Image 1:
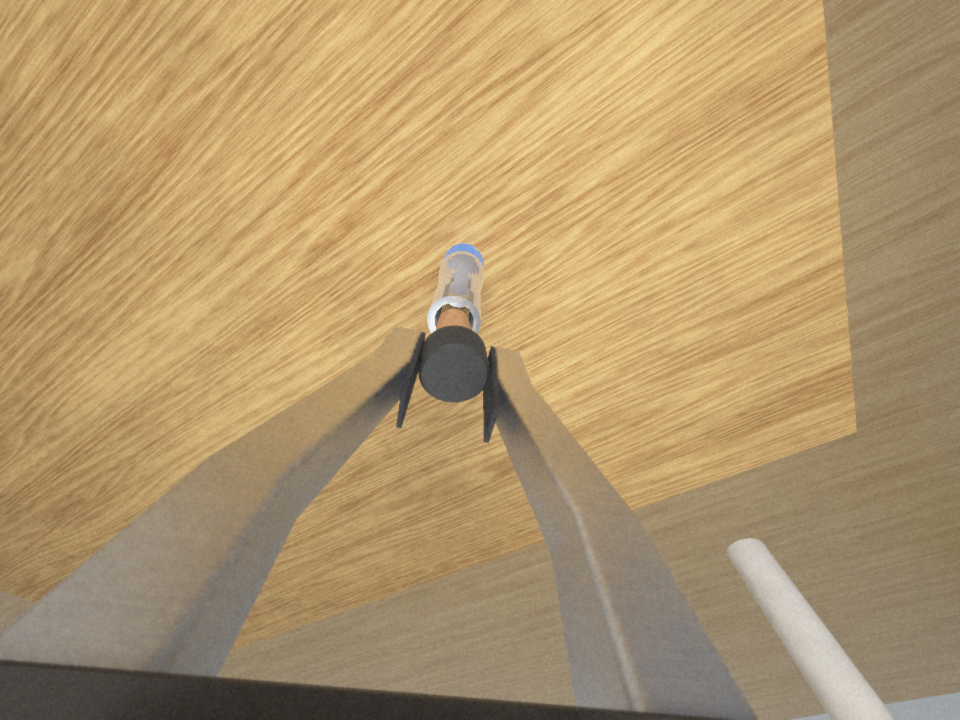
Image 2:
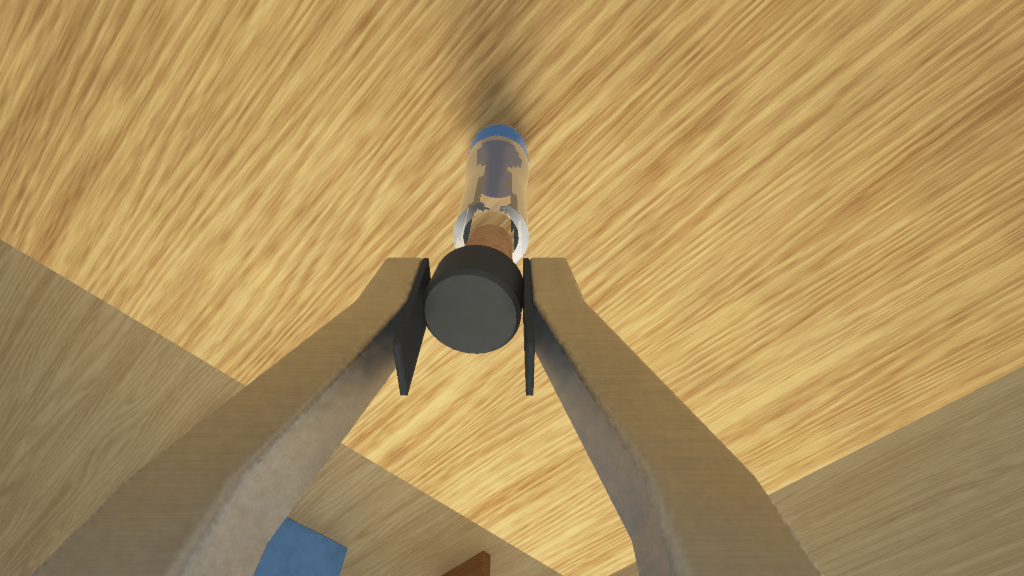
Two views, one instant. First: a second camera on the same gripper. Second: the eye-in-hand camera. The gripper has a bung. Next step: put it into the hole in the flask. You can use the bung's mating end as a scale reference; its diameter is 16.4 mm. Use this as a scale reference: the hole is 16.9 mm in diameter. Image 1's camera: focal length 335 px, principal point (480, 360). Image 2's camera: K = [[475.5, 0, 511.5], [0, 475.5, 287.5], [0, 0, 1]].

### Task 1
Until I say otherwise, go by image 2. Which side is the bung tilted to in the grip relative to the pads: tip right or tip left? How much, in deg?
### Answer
Right, 5°

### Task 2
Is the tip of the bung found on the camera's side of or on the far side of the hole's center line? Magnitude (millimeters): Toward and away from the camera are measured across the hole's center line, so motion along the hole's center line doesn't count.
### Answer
Far side, 1 mm

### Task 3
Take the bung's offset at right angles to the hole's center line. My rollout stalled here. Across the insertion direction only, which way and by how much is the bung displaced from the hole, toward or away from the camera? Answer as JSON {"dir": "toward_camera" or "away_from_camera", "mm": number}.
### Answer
{"dir": "away_from_camera", "mm": 1}

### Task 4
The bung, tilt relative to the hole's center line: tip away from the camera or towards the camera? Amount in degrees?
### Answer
0°

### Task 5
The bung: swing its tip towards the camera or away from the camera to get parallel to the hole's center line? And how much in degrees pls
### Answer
0°

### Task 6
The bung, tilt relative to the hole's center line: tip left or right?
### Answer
Right

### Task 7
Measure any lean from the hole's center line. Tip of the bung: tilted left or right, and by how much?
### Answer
Right by 5°

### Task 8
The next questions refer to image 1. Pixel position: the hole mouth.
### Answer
(453, 321)

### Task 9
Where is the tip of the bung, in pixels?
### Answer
(453, 322)

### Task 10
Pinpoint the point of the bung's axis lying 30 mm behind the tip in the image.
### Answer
(454, 360)

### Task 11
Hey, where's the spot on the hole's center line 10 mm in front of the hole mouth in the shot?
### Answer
(452, 331)

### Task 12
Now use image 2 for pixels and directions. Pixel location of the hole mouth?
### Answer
(490, 237)

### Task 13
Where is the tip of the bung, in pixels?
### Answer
(491, 244)

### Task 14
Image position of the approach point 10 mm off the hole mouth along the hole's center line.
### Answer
(489, 252)

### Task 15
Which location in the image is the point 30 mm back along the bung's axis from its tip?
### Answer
(476, 294)

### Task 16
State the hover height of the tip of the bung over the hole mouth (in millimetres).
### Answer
3 mm

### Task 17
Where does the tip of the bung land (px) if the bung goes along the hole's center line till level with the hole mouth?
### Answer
(491, 240)

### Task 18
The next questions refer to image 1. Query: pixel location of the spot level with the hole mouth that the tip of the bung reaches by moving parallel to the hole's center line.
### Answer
(454, 319)
